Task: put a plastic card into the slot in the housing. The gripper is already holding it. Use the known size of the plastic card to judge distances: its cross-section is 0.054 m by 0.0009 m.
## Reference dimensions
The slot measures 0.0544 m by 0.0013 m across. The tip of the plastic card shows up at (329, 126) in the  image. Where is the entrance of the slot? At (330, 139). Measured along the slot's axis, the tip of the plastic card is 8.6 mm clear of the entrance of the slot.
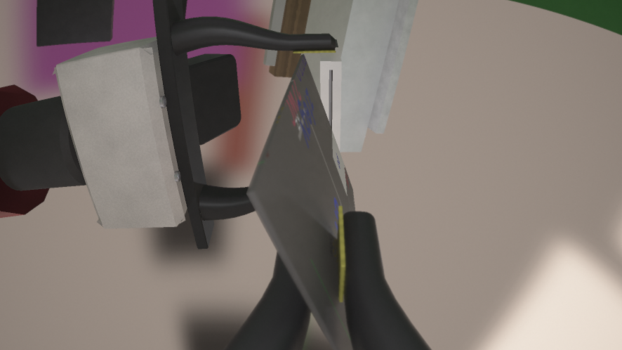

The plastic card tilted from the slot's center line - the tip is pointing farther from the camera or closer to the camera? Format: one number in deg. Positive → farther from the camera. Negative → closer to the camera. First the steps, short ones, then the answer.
If it were straight, the plastic card would be seen about 21° from end-on
It's seen about 21° from end-on
Its tail end leans 21 - 21 = 0°
So: 0
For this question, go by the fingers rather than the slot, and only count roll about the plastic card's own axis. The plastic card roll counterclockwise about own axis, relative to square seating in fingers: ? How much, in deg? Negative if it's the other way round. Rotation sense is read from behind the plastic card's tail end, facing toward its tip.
19
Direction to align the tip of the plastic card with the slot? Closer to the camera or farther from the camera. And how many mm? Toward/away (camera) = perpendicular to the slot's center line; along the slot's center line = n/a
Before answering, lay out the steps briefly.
Tip at (329, 126), slot at (330, 139)
Gap along the axis ≈ 8.6 mm
Pushed straight in, it lands at (329, 118)
Its miss has a component of 21.6 px closer to the camera
Scale that way ≈ 2.47 px/mm
Offset = 21.6 / 2.47 = 8.7 mm
So: 8.7 mm farther
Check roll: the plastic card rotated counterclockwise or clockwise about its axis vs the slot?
Counterclockwise
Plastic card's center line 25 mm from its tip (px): (330, 157)
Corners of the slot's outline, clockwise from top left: (329, 72), (332, 72), (331, 198), (328, 197)
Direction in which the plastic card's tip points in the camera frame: [0.04, -0.54, 0.84]
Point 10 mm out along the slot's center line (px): (330, 150)
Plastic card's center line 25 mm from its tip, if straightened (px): (330, 157)
